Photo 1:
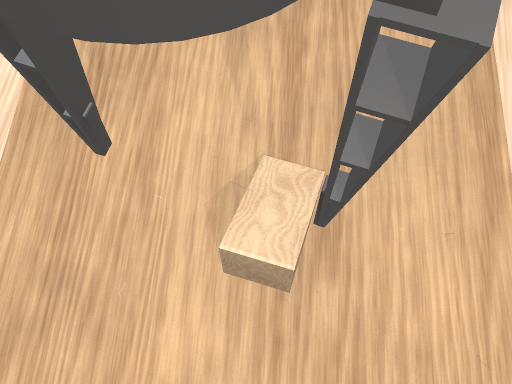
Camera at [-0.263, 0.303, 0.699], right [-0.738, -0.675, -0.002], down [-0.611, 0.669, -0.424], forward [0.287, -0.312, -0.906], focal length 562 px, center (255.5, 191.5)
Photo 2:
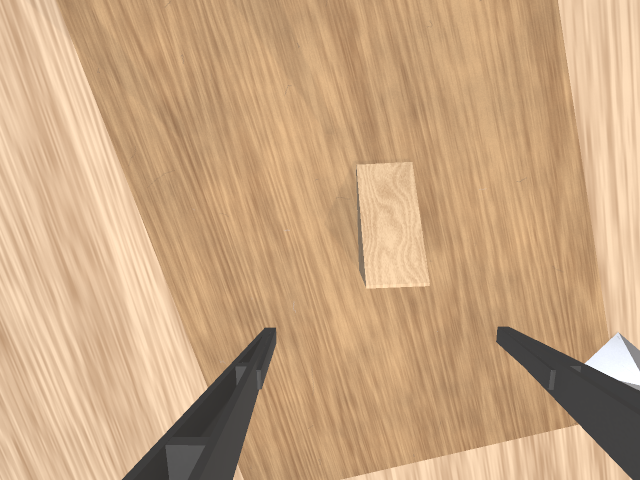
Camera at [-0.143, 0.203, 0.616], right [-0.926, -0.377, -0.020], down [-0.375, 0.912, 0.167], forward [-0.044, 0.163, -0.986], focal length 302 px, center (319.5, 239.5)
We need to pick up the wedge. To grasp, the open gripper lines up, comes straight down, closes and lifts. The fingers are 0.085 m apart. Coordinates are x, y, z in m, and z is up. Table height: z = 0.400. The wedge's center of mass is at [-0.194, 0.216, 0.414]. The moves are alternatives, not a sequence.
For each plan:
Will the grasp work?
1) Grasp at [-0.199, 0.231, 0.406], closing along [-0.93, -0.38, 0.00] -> Yes
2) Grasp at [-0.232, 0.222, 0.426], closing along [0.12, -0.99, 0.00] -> No
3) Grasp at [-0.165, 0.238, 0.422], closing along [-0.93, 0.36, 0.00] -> No
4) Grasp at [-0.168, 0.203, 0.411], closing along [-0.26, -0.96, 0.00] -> No
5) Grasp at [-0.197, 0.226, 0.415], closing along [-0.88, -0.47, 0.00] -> Yes
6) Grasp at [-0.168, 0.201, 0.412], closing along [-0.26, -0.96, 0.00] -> No
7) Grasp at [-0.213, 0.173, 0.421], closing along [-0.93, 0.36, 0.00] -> No
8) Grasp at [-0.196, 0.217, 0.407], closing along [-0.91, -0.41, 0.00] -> Yes
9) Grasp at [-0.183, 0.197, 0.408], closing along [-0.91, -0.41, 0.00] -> Yes
